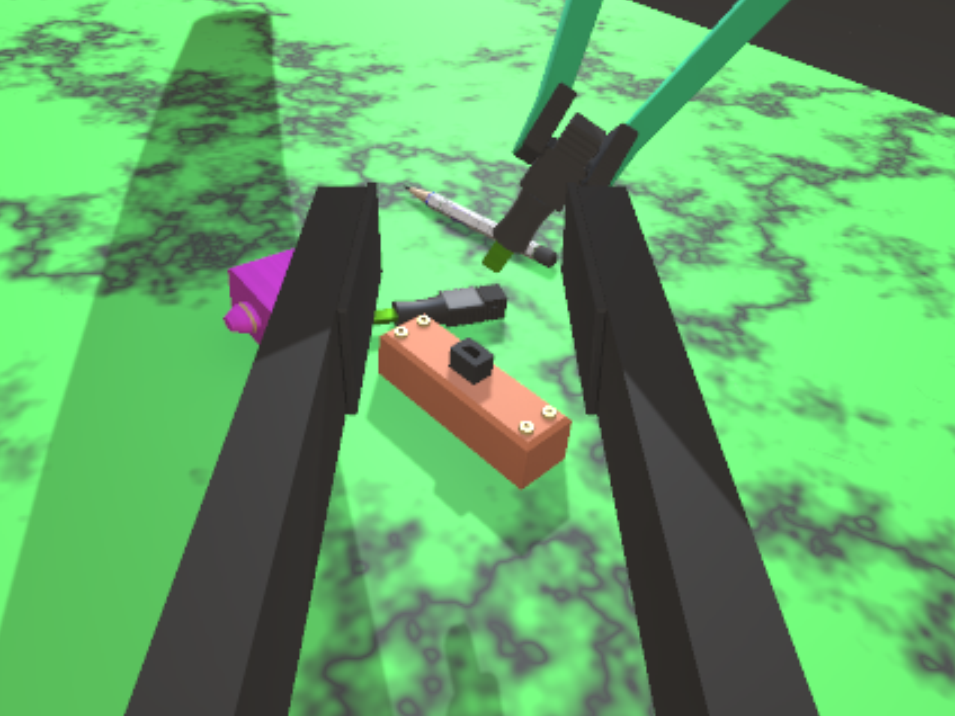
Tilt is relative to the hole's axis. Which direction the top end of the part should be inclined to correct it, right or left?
It should be inclined to the left.
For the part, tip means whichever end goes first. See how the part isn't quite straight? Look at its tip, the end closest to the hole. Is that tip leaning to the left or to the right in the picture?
Left
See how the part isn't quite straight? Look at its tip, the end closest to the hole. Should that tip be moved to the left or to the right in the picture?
Right
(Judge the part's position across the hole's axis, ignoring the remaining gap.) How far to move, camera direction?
3.6 mm toward the camera.
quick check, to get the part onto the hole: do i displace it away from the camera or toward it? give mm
toward the camera, 3.6 mm
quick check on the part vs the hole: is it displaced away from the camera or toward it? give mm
away from the camera, 3.6 mm
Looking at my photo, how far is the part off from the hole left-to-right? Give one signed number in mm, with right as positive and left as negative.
+2.9 mm
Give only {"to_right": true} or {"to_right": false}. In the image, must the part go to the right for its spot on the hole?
{"to_right": false}
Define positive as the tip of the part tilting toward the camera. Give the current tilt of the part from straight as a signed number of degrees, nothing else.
-2
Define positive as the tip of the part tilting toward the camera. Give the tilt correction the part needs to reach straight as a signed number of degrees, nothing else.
2
